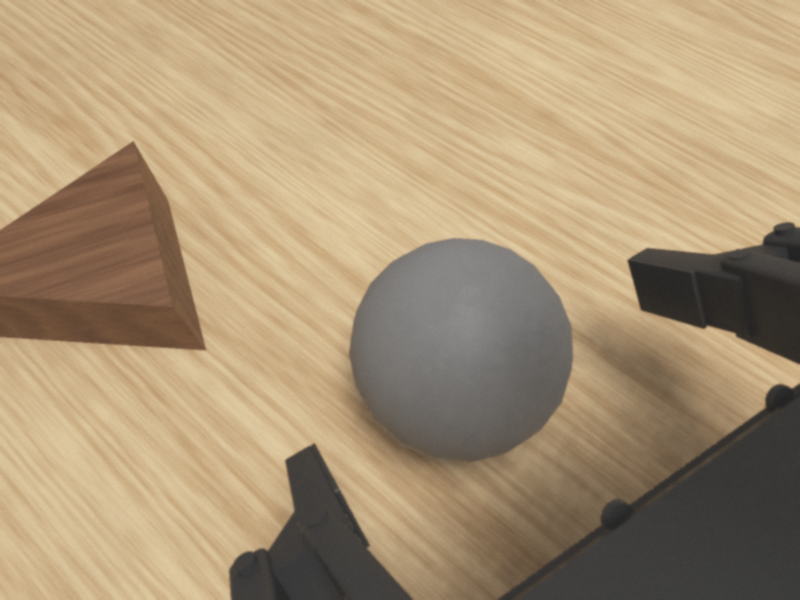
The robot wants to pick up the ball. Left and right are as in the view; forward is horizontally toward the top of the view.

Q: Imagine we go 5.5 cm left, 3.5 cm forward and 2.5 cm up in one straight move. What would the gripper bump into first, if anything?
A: Nothing
